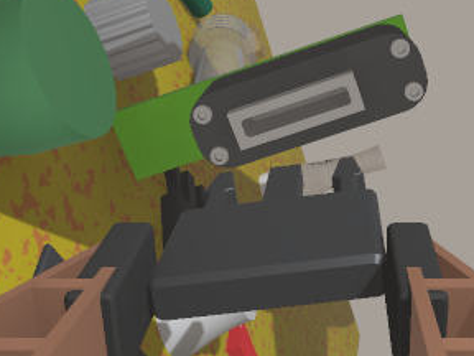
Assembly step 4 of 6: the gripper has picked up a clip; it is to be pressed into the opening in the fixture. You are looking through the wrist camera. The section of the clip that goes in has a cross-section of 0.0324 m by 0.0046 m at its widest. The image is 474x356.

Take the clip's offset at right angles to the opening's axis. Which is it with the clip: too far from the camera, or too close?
Too close to the camera, 2.1 mm.
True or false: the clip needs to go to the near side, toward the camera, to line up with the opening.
False
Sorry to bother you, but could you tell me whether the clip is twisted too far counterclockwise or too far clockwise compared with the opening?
Clockwise
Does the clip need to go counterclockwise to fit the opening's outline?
Yes
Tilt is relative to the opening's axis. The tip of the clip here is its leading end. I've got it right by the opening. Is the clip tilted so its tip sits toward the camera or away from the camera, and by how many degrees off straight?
Tip toward the camera, 4°
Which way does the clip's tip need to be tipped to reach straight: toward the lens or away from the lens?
Away from the lens, by 4°.
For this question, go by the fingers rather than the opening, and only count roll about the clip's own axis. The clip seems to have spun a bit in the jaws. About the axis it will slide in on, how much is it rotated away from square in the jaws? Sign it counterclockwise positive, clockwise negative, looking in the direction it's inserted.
8°
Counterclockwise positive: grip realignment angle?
-8°
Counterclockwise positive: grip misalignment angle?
+8°
